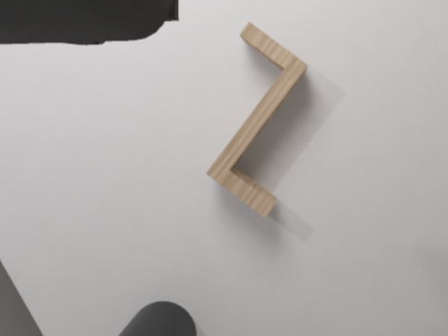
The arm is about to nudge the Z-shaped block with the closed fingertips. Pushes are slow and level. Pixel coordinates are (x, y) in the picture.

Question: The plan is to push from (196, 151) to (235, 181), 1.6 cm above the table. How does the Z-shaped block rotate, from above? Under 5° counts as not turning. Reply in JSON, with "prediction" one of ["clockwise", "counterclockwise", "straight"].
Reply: {"prediction": "counterclockwise"}
